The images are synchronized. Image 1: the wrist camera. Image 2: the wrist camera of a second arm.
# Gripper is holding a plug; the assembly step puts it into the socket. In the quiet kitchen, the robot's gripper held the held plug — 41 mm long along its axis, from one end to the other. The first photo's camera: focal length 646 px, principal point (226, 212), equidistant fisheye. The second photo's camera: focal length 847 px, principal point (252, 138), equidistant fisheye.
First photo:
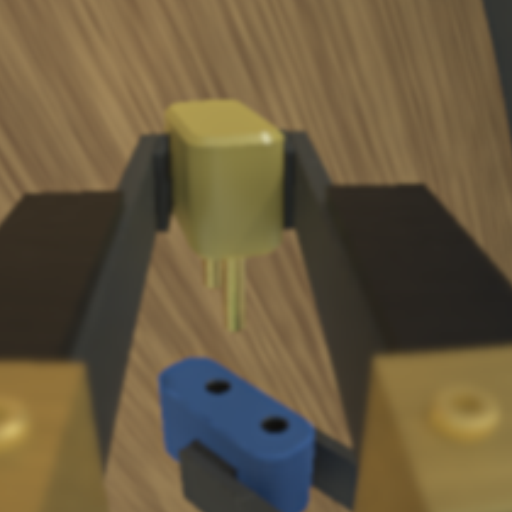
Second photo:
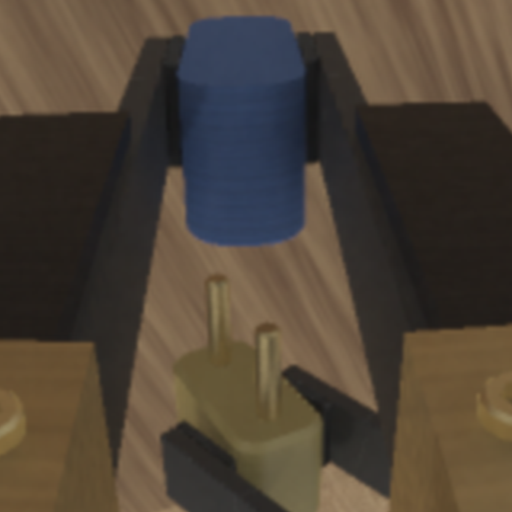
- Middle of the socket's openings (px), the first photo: (245, 405)
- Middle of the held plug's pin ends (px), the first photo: (223, 305)
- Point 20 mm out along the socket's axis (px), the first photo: (244, 329)
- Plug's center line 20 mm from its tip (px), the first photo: (221, 218)
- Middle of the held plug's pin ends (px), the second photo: (240, 301)
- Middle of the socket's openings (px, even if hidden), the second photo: (236, 193)
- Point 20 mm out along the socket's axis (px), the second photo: (240, 306)
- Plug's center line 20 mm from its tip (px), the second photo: (244, 394)
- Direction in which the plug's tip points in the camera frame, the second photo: [-0.02, -0.94, -0.34]
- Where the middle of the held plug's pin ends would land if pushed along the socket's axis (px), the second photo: (236, 177)
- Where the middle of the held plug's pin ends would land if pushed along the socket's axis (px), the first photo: (225, 392)

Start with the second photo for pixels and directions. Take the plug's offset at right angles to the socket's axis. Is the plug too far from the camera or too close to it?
Too far from the camera, by 6.6 mm.

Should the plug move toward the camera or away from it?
toward

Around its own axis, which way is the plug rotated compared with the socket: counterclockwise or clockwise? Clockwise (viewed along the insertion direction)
Clockwise

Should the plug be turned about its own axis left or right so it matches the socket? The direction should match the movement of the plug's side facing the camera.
Left

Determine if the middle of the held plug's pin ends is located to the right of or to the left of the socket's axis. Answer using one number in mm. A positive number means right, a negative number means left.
0.1

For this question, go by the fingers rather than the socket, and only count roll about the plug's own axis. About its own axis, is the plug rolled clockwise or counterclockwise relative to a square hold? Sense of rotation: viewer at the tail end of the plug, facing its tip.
Counterclockwise
